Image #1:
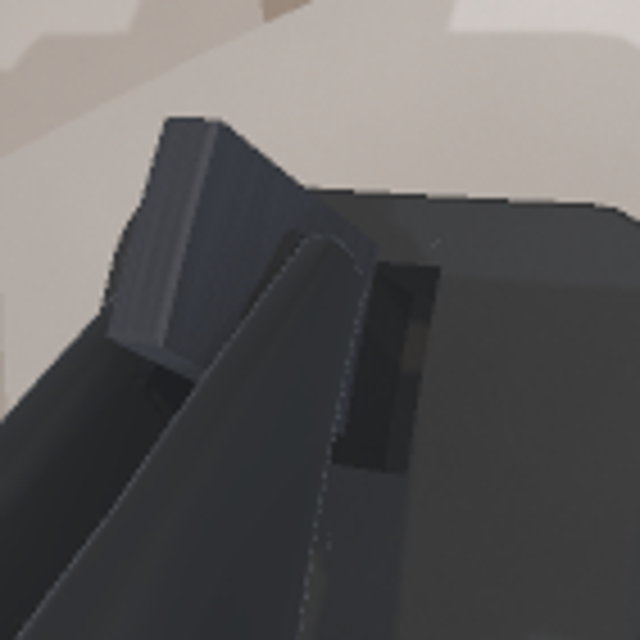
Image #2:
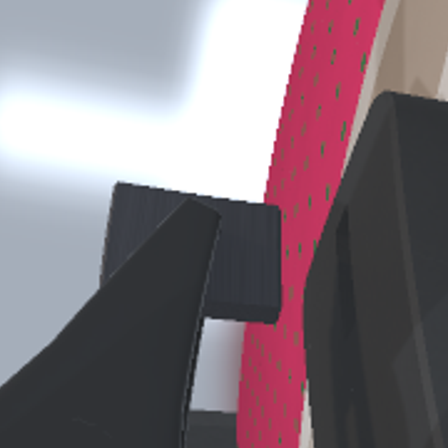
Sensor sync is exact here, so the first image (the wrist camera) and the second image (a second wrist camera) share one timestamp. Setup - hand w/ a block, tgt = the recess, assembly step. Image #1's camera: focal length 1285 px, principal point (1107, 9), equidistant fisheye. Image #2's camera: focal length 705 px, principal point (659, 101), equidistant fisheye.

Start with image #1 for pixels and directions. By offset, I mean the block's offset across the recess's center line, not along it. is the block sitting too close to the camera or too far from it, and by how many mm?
too close to the camera, 1 mm
